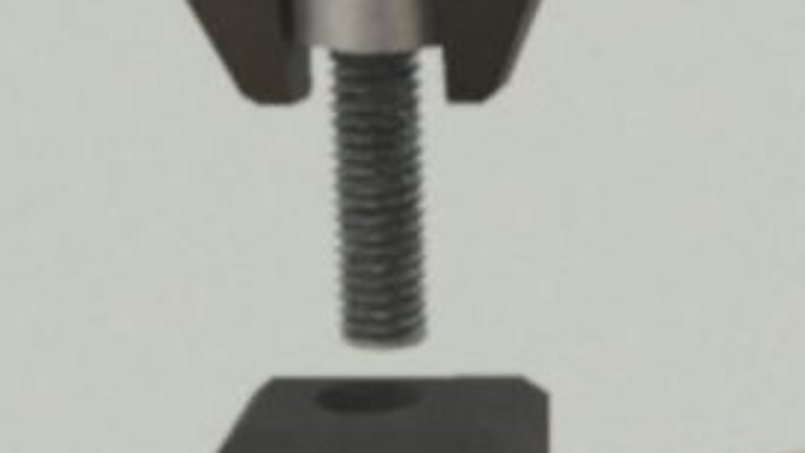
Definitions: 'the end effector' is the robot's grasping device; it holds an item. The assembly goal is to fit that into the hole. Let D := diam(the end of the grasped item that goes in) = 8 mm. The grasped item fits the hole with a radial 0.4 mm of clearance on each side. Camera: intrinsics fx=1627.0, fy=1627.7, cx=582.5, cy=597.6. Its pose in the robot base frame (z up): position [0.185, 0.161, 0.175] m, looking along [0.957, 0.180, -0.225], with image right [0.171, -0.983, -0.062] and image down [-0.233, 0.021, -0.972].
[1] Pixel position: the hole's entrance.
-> (367, 397)
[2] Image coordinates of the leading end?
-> (383, 338)
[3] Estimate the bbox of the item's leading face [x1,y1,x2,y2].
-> [338, 327, 428, 351]
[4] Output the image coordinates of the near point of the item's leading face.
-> (384, 351)
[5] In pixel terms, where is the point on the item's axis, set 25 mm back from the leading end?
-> (373, 31)
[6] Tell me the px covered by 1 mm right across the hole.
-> 12.5
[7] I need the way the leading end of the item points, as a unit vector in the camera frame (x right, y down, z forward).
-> [-0.02, 0.91, 0.41]
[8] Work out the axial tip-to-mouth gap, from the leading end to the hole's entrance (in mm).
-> 2.0 mm
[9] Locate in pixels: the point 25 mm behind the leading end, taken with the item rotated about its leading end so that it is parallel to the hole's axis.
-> (367, 30)
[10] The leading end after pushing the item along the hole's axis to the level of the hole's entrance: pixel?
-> (384, 361)
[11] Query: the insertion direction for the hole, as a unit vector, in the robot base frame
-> [0.18, 0.09, -0.98]
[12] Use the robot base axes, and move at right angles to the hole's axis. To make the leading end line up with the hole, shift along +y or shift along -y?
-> -y
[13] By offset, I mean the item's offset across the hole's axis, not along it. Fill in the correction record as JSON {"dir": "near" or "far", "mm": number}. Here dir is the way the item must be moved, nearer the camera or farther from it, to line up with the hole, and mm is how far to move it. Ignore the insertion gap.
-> {"dir": "near", "mm": 10.2}
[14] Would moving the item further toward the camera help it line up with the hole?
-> Yes
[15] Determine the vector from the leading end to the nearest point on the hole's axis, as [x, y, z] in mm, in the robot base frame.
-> [-10.0, -1.4, -2.0]
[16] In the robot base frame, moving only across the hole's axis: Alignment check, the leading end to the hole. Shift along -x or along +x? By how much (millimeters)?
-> -x, 10.0 mm
